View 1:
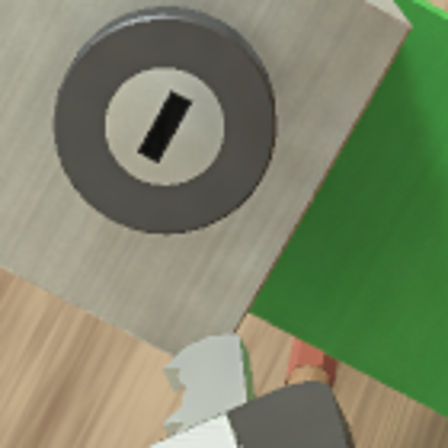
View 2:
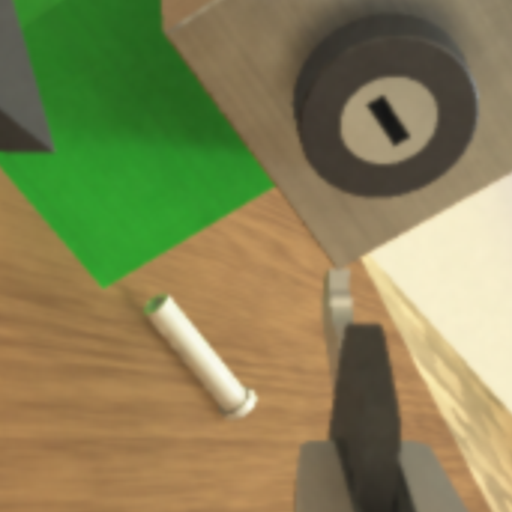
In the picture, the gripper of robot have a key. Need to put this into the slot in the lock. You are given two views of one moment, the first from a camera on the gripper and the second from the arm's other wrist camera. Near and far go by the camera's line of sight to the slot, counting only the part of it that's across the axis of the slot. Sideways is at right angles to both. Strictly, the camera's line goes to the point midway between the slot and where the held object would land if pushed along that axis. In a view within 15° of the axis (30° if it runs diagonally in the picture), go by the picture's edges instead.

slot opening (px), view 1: [164, 127]
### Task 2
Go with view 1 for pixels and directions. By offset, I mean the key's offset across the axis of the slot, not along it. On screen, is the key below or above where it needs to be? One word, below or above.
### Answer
below
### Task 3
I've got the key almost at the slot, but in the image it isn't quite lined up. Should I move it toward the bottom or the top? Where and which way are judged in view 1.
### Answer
top
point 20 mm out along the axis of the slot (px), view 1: [156, 163]
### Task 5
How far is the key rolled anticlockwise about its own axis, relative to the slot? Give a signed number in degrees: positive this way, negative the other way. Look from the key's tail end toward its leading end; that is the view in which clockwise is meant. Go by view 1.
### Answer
-36
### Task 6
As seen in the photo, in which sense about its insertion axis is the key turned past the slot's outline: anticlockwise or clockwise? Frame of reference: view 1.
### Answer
clockwise
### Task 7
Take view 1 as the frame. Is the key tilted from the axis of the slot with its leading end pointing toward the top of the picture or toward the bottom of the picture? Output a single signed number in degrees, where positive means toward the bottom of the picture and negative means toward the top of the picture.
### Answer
-1
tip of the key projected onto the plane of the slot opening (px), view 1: [210, 229]
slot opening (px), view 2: [388, 120]
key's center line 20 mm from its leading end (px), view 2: [349, 378]
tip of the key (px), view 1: [203, 352]
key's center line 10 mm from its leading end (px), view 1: [206, 391]
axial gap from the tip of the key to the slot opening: 45.1 mm
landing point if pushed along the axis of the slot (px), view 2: [296, 117]
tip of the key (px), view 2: [333, 280]
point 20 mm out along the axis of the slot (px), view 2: [410, 186]
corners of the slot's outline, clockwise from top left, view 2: [365, 104], [383, 93], [411, 137], [394, 147]
